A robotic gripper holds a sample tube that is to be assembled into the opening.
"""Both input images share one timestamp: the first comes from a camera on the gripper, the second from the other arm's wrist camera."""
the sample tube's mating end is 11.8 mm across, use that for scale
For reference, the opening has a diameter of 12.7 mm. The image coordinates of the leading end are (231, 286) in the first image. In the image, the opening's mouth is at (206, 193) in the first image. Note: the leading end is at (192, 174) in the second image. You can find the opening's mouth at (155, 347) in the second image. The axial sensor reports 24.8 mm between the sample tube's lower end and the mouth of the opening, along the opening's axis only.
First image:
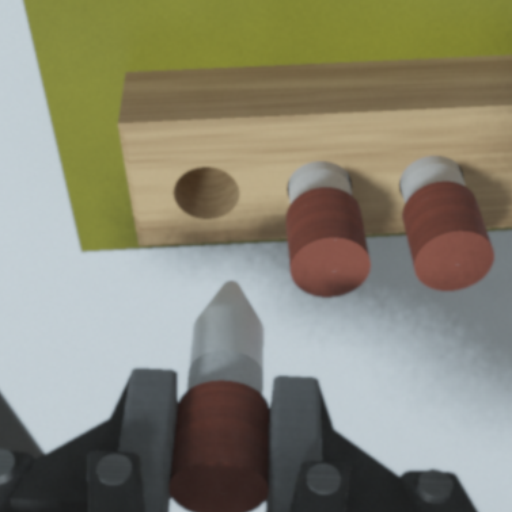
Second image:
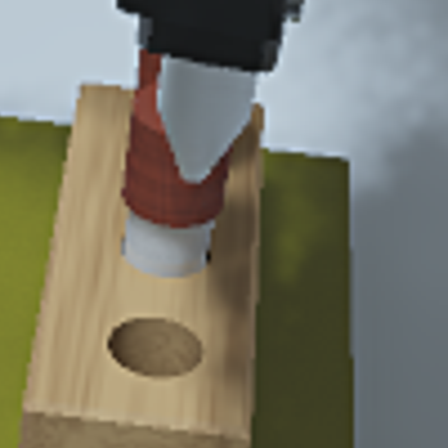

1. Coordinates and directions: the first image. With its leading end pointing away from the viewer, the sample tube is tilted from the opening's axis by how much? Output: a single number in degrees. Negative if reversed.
-1
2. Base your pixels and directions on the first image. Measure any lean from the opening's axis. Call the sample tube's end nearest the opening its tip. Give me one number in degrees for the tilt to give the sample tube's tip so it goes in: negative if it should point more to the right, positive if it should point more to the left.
+3°
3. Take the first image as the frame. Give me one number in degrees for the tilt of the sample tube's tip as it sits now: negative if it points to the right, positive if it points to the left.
-3°
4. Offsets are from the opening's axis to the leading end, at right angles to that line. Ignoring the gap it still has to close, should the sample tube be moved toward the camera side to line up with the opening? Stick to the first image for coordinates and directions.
Yes
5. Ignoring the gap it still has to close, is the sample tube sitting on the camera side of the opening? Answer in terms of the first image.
No
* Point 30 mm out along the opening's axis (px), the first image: (204, 301)
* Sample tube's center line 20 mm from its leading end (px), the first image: (226, 373)
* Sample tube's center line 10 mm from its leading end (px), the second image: (203, 110)
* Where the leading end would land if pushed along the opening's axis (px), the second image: (170, 328)
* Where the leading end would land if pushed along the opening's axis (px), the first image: (230, 199)
